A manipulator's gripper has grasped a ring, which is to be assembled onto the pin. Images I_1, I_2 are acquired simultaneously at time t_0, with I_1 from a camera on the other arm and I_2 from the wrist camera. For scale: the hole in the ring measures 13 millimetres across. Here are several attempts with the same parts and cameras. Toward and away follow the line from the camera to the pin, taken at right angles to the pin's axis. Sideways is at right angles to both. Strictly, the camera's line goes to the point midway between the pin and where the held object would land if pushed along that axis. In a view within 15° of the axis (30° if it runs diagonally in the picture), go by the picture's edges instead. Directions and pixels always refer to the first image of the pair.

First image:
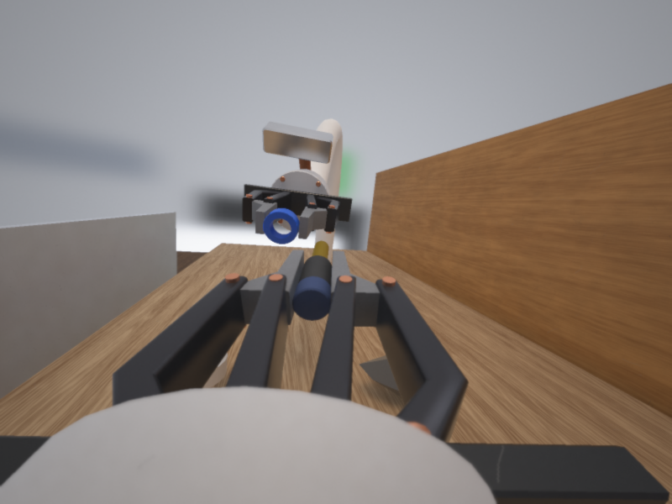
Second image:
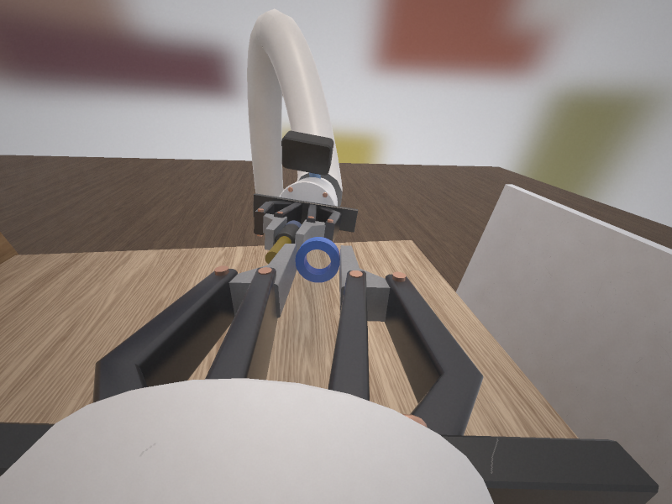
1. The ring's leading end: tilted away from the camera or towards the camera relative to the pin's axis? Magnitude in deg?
3 deg away
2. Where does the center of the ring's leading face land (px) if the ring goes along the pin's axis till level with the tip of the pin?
[277, 232]

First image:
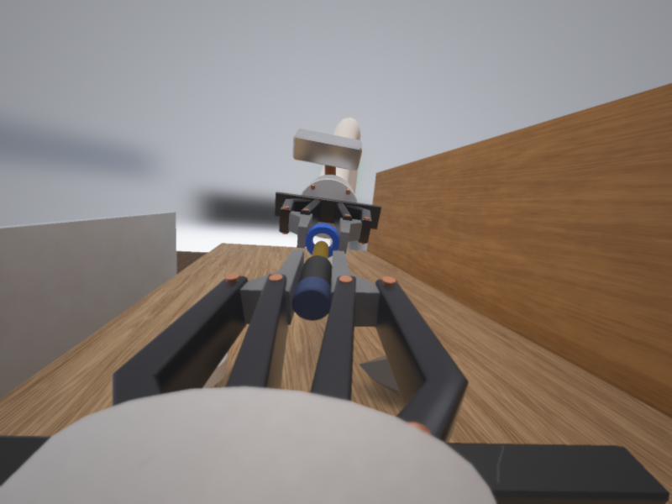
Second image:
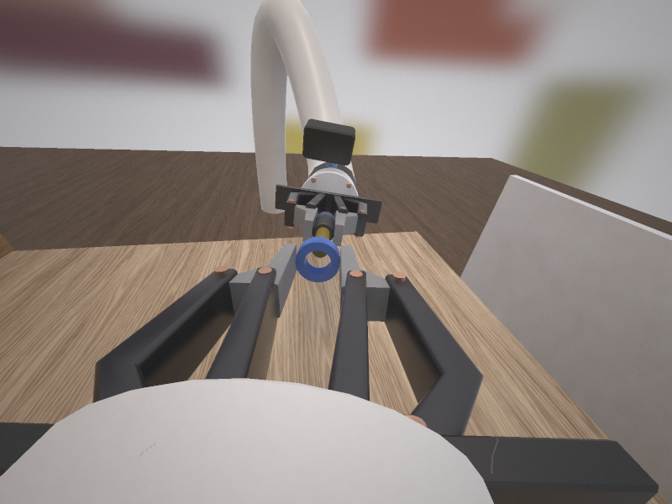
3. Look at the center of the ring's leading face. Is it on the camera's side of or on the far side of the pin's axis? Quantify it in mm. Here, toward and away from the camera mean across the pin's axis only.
0 mm
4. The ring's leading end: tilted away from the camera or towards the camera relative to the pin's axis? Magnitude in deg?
0 deg
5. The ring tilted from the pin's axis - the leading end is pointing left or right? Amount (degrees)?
0 deg
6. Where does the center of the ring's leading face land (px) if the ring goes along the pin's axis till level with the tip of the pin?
[321, 247]

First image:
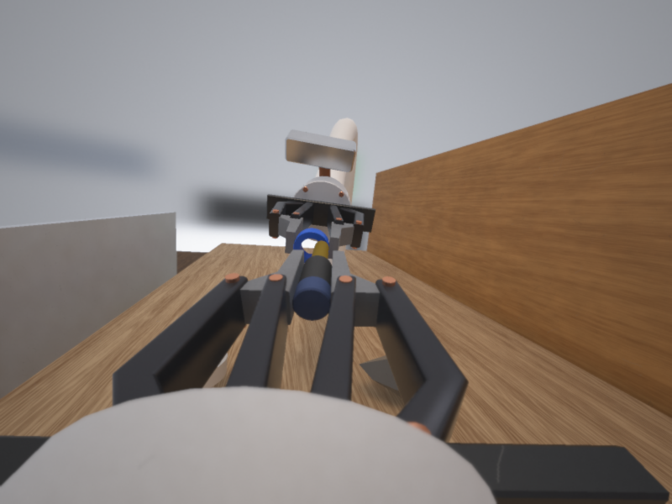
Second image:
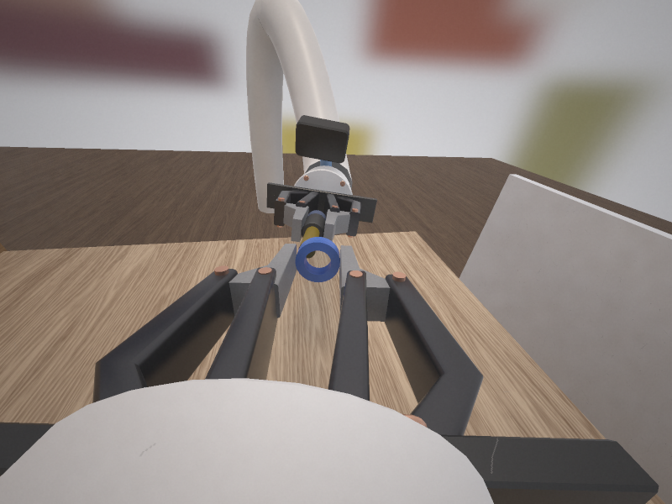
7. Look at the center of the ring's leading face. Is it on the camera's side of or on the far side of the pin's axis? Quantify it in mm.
3 mm to the far side
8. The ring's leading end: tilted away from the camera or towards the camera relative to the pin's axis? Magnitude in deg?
0 deg
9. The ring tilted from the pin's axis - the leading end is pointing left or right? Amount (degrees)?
0 deg
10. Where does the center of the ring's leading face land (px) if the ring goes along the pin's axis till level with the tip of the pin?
[310, 249]

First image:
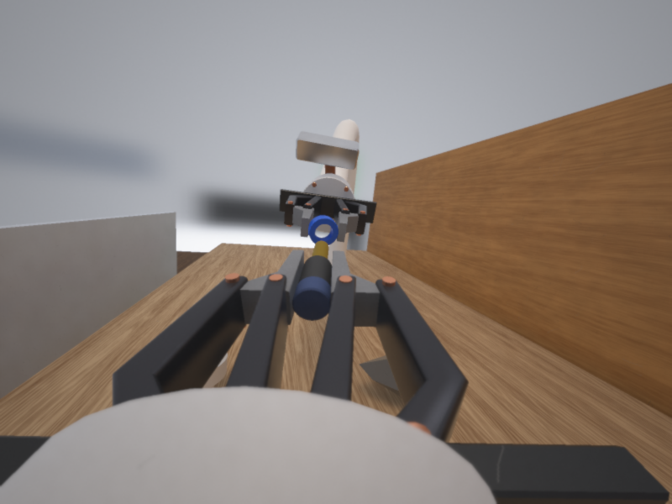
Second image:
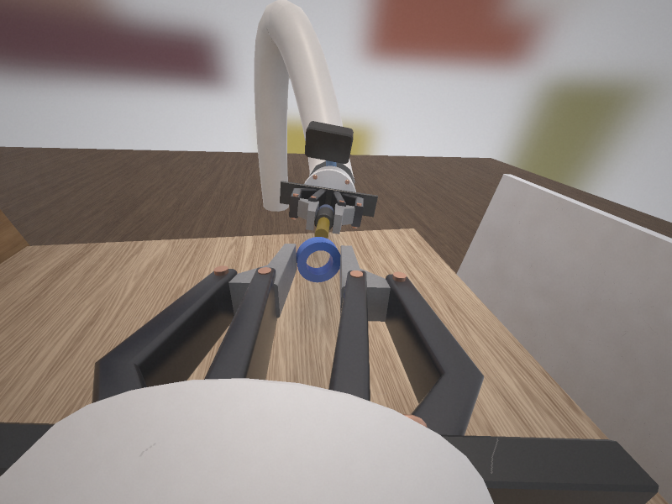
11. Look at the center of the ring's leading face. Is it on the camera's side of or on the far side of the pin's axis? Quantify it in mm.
0 mm
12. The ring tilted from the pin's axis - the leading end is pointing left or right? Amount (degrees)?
14 deg right
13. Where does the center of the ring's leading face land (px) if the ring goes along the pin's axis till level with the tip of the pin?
[321, 248]

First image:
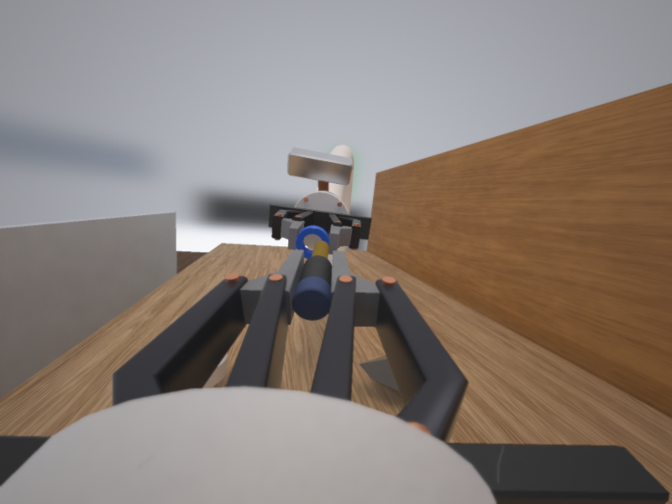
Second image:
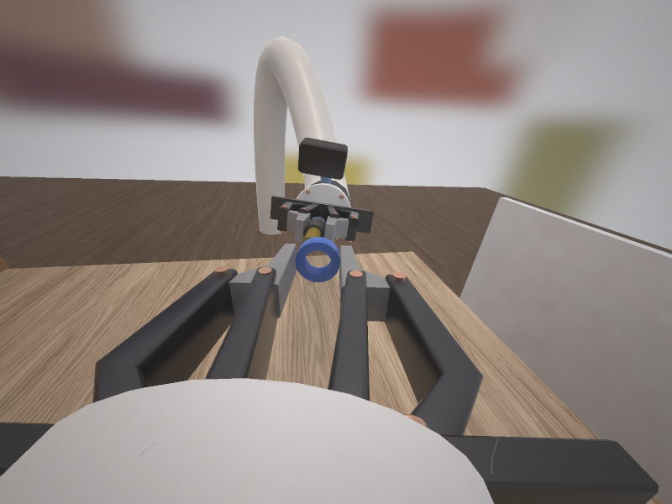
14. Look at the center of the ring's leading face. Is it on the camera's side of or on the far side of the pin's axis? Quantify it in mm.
3 mm to the far side
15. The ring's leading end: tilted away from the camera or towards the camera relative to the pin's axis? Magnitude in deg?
7 deg towards
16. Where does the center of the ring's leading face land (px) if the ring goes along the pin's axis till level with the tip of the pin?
[310, 250]
